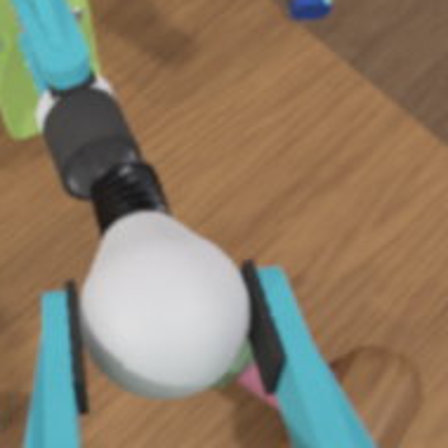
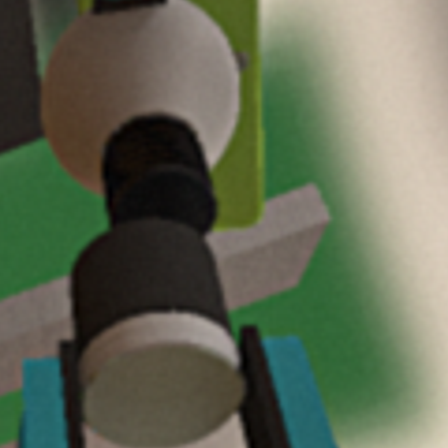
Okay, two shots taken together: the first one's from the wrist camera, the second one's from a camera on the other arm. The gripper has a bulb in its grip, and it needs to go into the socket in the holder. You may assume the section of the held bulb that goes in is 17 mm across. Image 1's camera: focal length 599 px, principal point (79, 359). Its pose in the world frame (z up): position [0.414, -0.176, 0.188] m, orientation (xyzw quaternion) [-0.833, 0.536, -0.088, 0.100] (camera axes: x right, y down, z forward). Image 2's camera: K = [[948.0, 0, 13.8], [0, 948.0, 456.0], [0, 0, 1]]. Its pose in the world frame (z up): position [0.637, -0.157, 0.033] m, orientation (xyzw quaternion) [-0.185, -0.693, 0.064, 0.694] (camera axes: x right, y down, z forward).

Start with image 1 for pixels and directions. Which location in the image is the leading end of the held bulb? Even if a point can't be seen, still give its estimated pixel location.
(122, 182)
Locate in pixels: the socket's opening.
(101, 170)
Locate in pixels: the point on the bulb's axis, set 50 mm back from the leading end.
(177, 366)
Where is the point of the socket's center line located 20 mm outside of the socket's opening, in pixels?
(127, 229)
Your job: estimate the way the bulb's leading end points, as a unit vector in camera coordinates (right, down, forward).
[-0.19, -0.87, 0.46]
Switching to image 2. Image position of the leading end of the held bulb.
(163, 218)
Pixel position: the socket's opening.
(142, 278)
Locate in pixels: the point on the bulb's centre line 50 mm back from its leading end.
(132, 70)
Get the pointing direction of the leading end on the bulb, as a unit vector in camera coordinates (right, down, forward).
[0.01, 0.72, -0.69]
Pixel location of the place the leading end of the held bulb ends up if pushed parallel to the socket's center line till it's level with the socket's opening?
(171, 261)
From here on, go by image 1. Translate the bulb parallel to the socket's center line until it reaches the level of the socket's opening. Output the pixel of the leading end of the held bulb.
(110, 154)
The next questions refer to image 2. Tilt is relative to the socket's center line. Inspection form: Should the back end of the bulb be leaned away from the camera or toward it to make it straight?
The back end should be leaned 6° toward the camera.
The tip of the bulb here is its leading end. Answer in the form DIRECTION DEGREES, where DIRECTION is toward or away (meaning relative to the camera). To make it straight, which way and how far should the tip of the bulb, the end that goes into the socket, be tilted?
away 6
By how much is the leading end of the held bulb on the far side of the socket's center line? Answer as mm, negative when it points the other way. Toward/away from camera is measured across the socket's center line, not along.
-2
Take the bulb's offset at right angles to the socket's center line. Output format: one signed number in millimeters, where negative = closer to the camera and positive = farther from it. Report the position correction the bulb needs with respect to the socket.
2
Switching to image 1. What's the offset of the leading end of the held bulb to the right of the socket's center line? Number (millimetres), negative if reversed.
3
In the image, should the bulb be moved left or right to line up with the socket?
Left
